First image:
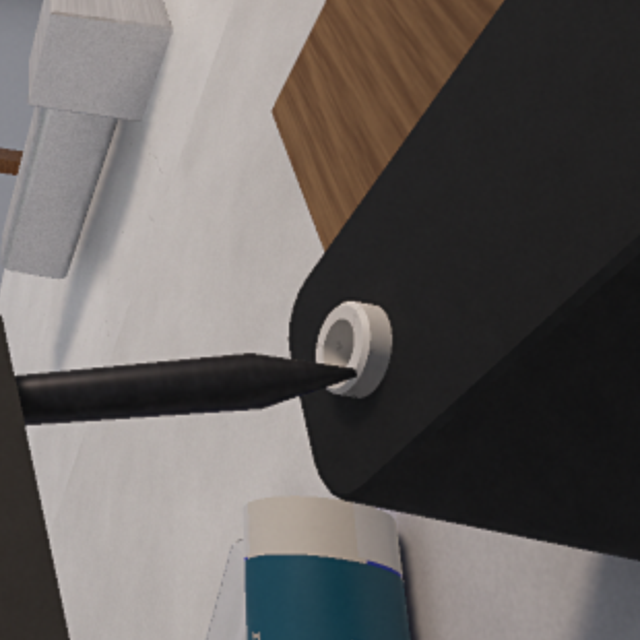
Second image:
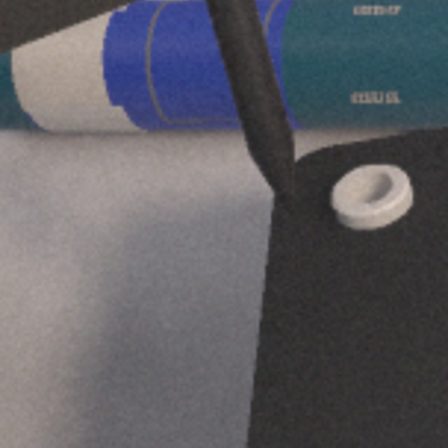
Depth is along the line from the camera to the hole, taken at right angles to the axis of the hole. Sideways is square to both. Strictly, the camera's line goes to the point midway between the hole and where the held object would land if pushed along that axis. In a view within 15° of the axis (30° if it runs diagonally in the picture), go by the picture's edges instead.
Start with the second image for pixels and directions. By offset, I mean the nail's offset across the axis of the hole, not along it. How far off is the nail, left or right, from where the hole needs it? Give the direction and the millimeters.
8.8 mm left
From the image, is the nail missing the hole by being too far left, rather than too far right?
Yes
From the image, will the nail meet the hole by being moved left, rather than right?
No
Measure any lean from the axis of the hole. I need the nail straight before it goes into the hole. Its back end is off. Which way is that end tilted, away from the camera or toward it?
Away from the camera.
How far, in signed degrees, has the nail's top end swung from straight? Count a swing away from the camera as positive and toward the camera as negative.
+24.5°
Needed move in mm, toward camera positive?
-3.3 mm
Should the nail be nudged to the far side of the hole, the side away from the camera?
Yes
